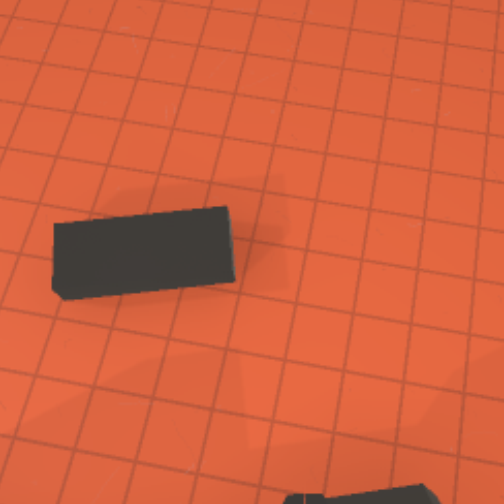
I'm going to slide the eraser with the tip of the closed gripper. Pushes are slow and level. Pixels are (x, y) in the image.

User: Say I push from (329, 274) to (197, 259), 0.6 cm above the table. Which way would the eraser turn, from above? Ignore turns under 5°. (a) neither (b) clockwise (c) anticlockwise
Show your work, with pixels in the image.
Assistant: In the image, it goes mostly left.
The center of mass is at (146, 253).
The push's line passes through the center of mass.
Pushing left, through the center of mass, slides it with almost no turn.
Answer: a
